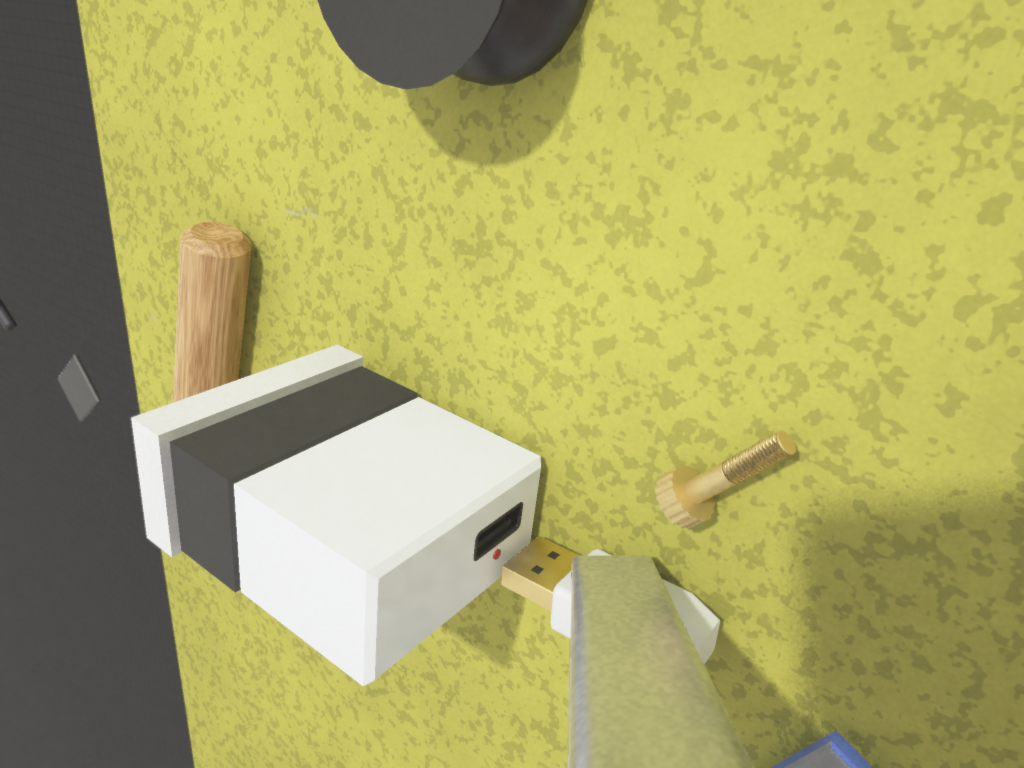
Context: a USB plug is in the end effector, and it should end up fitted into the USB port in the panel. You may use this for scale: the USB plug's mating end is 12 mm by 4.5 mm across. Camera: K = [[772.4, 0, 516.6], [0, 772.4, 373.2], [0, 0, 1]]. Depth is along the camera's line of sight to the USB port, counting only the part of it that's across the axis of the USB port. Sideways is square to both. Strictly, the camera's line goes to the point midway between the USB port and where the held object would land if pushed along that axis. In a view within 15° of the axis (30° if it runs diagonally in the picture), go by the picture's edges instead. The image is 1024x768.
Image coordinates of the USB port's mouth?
(498, 530)
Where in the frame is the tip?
(520, 559)
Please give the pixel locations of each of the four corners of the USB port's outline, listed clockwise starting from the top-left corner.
(478, 535), (520, 504), (517, 526), (475, 558)
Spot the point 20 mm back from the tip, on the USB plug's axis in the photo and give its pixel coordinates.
(611, 606)
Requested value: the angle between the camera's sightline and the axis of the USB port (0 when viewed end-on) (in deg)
64
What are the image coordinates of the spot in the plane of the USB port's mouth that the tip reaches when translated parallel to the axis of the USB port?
(514, 555)
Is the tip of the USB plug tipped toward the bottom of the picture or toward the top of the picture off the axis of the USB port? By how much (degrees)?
3° down
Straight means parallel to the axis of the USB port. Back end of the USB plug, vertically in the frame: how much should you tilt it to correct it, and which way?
3°, down
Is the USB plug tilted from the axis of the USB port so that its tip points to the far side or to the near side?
far side
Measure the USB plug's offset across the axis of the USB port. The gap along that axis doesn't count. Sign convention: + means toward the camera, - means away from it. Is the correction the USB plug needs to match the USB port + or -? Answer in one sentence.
The correction is +.
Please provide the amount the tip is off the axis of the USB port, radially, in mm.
11
